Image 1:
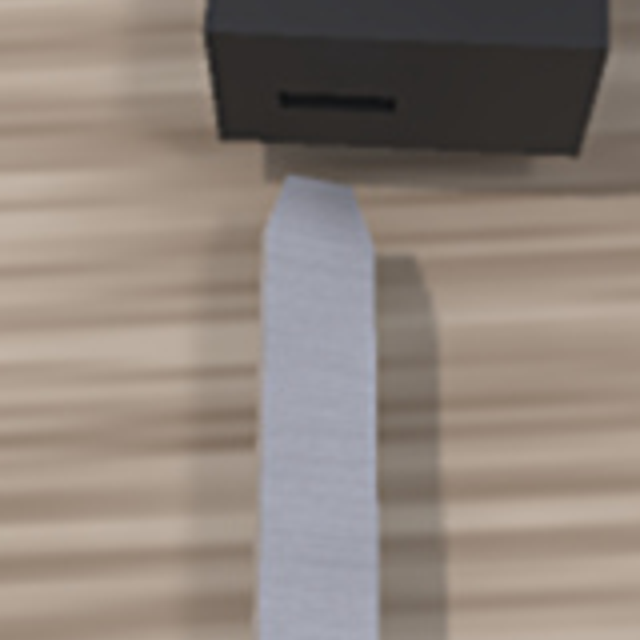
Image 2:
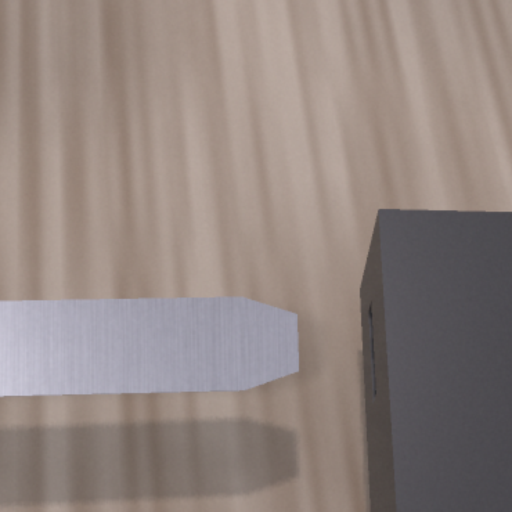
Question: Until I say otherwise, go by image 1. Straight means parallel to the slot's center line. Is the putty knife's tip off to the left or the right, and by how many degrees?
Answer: The left, 3.2°

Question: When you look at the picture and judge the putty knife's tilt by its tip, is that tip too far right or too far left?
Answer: The tip is too far left.

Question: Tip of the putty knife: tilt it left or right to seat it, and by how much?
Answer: Right by 3.2°

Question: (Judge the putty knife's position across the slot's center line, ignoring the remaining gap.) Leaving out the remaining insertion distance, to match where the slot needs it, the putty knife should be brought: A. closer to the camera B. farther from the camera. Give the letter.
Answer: A

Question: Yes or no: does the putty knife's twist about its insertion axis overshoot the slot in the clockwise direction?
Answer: Yes

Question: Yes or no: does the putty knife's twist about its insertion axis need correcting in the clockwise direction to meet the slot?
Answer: No

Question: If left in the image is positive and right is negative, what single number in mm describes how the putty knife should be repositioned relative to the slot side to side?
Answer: -1.7 mm
